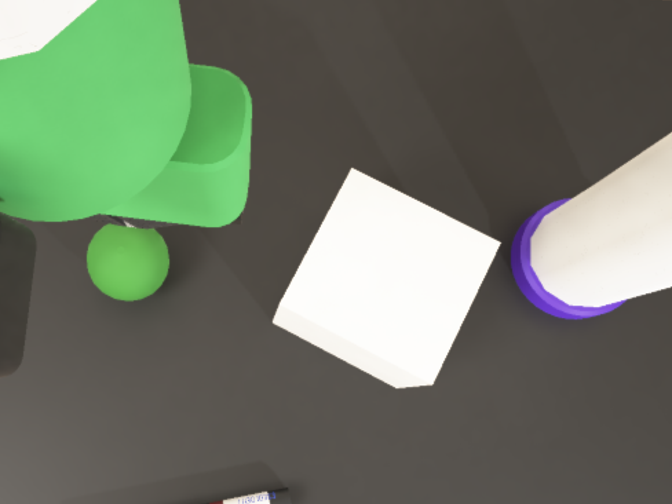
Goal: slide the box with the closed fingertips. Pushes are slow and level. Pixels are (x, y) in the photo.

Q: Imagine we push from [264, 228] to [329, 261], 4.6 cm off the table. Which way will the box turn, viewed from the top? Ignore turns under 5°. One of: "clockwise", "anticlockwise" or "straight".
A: straight
